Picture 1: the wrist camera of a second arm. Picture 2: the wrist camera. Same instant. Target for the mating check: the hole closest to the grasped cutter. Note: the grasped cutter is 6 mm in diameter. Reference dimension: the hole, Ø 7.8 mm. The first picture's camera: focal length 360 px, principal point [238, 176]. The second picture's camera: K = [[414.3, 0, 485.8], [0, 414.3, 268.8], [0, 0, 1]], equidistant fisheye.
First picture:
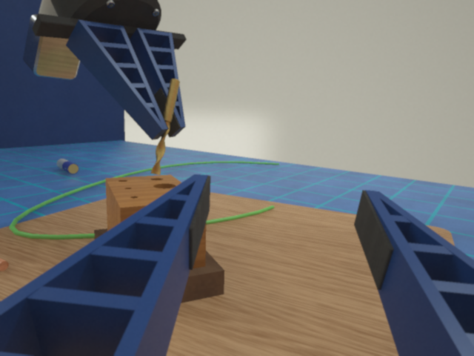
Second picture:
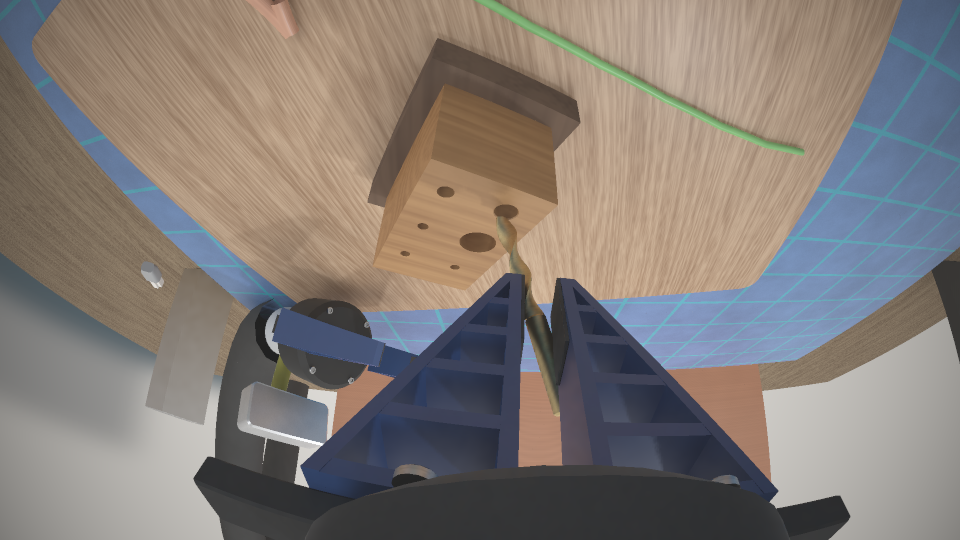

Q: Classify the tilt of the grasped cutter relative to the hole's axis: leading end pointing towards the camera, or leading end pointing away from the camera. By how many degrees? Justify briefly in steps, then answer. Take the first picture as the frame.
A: If it were straight, the grasped cutter would be seen about 79° from end-on
It's seen about 90° from end-on
Its rear end leans 90 - 79 = 11° away from the camera, so its leading end points towards the camera
Answer: towards, 11°

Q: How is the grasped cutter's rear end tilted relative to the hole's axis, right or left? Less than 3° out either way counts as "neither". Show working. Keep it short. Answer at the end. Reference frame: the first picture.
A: Leading end at [155, 174]
50 mm back along its center line: [171, 97]
If it were straight, that would be at [154, 93]
The difference has a component of 17.5 px right
At about 1.63 px/mm, that's 17.5 / 1.63 = 10.7 mm
Its rear end leans asin(10.7 / 50) = 12° that way, so its leading end points left
Answer: right
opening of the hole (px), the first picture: [156, 179]
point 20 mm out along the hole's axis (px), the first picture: [156, 147]
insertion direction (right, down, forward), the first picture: [-0.03, 0.98, 0.19]
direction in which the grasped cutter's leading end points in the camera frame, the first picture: [-0.20, 0.98, -0.03]
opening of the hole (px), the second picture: [506, 212]
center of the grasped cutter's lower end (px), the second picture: [502, 220]
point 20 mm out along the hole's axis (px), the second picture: [505, 266]
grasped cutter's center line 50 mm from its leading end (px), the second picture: [551, 371]
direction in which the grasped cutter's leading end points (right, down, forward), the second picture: [-0.24, -0.85, 0.47]
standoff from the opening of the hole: 3.2 mm
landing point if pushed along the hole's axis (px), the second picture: [502, 211]
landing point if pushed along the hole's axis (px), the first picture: [155, 179]

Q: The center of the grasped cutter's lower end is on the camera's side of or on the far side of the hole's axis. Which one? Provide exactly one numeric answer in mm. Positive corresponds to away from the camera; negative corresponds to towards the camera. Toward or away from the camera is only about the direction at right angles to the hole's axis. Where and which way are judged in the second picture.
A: -0.2
